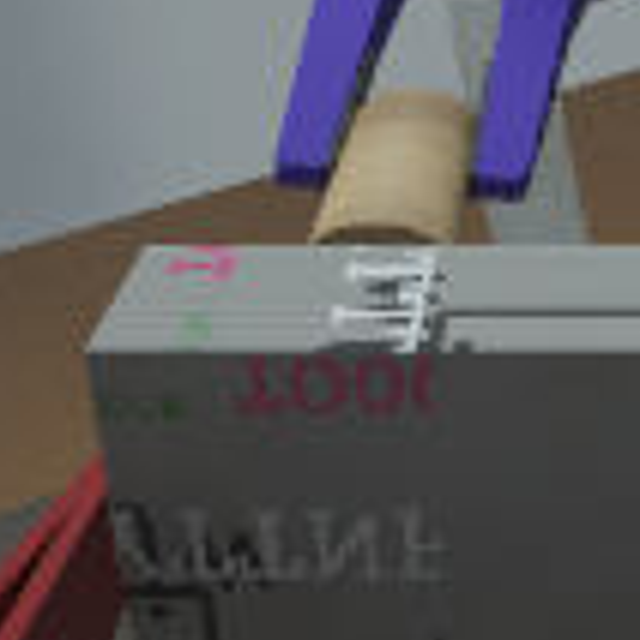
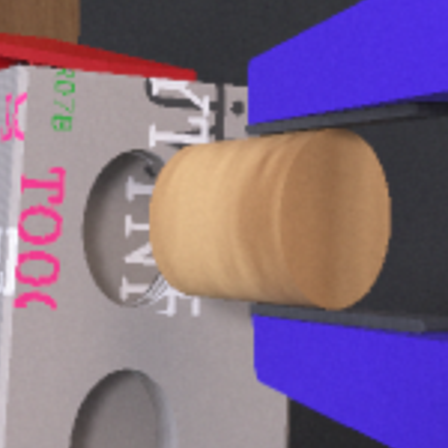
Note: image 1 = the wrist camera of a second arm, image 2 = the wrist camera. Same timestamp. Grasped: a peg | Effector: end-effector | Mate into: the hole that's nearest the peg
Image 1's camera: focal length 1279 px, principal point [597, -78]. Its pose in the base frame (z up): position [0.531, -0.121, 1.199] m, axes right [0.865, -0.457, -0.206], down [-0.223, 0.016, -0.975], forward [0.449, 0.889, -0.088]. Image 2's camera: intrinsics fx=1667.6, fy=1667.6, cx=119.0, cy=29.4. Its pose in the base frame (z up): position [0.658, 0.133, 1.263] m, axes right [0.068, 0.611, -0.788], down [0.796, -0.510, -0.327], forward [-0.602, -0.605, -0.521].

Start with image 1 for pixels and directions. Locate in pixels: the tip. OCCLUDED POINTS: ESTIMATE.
[377, 266]

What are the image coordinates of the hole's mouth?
[356, 376]

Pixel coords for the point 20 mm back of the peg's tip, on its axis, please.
[402, 173]

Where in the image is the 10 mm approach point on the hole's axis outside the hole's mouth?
[373, 312]

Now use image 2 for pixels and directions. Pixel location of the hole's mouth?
[136, 228]

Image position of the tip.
[196, 219]

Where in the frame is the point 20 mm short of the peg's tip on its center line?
[276, 218]

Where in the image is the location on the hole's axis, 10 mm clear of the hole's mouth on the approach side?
[168, 228]

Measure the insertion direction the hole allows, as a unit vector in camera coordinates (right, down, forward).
[-0.35, 0.11, 0.93]

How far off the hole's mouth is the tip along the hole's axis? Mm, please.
18 mm

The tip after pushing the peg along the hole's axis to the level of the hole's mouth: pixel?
[137, 220]

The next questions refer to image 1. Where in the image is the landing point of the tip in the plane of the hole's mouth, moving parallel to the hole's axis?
[346, 376]

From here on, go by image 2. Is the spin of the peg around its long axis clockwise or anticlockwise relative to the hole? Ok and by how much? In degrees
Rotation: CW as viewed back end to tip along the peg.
0.0°

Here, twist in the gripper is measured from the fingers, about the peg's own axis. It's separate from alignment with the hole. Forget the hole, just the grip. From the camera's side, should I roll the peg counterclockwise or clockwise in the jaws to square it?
counterclockwise

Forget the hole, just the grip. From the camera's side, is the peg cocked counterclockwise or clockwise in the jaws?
clockwise

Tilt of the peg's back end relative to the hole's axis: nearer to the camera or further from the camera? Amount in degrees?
0.0°
